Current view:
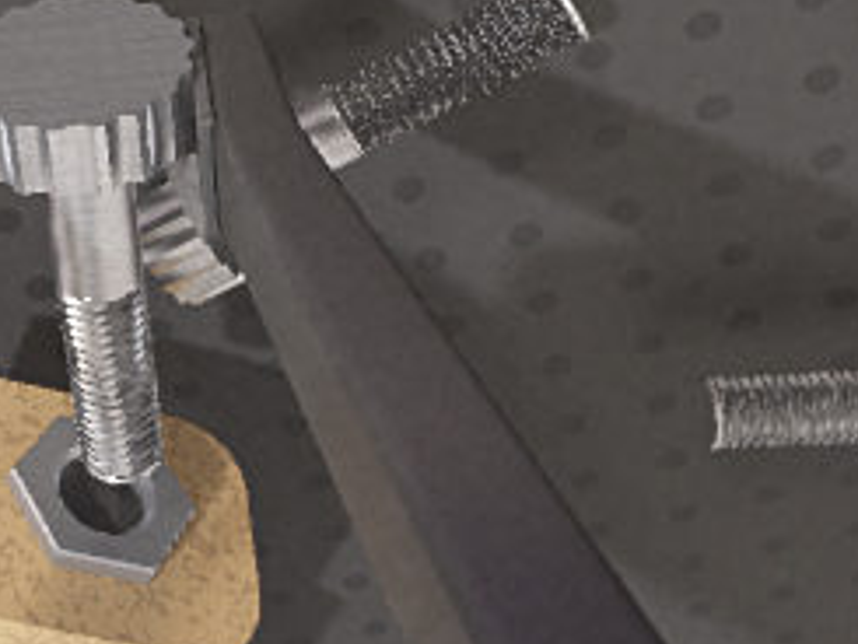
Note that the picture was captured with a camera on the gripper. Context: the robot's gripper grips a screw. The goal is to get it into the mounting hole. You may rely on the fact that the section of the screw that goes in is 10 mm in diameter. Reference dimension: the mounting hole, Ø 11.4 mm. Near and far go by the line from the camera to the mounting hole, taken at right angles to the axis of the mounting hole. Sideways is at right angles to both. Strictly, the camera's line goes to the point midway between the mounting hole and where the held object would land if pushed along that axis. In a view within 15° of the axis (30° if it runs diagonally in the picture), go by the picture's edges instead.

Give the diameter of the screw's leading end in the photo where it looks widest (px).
80 px

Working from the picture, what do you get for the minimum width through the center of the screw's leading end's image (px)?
64 px

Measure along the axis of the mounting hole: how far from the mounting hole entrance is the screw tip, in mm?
7 mm

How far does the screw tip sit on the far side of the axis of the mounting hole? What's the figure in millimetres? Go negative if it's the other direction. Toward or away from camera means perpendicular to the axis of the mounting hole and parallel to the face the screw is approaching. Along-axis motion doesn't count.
0

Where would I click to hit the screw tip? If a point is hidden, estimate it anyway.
(122, 452)

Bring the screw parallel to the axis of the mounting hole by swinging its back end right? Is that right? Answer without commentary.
Yes

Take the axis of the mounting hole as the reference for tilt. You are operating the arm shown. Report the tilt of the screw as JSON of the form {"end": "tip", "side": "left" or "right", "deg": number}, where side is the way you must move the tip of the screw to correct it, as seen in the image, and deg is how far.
{"end": "tip", "side": "left", "deg": 22}

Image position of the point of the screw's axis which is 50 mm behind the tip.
(78, 113)

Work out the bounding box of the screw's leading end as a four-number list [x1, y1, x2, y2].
[83, 420, 162, 485]

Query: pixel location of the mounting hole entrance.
(105, 487)

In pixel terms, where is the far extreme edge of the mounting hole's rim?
(120, 456)

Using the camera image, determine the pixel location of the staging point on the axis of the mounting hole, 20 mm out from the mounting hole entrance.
(159, 376)

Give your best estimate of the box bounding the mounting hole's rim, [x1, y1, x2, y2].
[61, 449, 149, 528]

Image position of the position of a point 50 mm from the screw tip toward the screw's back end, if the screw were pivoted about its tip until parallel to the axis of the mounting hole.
(279, 129)

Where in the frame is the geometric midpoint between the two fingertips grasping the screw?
(78, 79)

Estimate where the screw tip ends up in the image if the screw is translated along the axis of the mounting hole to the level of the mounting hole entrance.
(105, 487)
